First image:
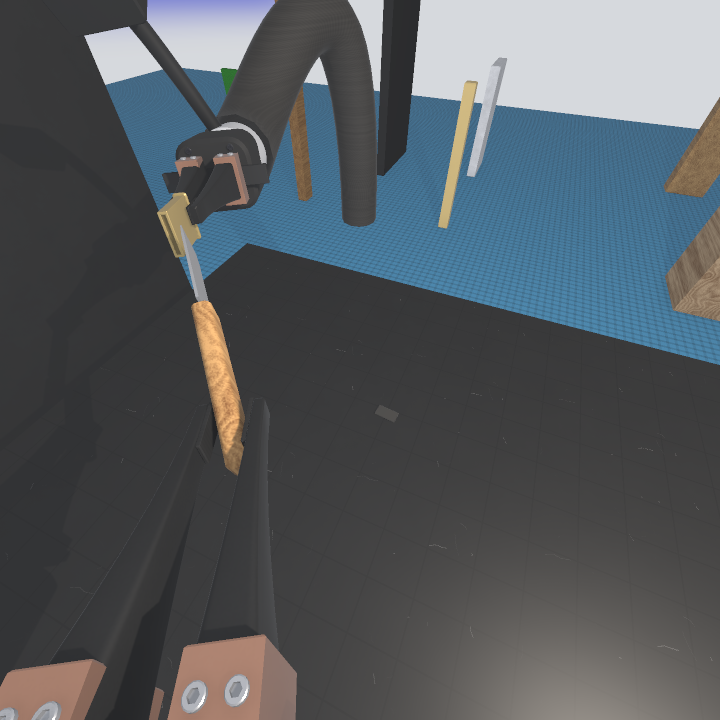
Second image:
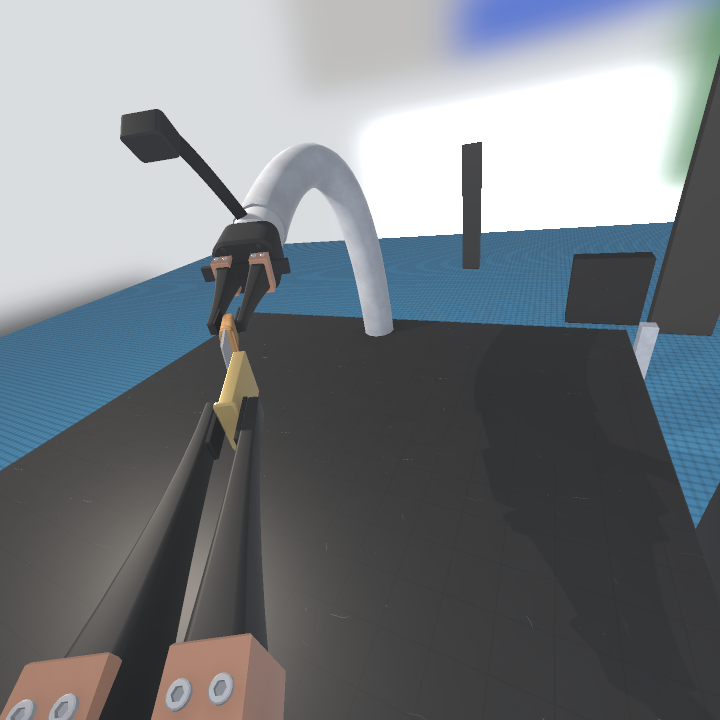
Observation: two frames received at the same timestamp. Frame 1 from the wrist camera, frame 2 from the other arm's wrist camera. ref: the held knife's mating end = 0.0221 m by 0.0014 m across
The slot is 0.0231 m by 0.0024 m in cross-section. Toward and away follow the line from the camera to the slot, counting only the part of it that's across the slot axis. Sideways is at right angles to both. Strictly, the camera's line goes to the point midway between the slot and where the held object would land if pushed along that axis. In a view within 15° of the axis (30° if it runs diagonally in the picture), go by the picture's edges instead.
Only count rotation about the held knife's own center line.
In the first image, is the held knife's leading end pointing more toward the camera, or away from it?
away
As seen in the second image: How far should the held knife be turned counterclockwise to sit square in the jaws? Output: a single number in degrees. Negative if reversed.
-3
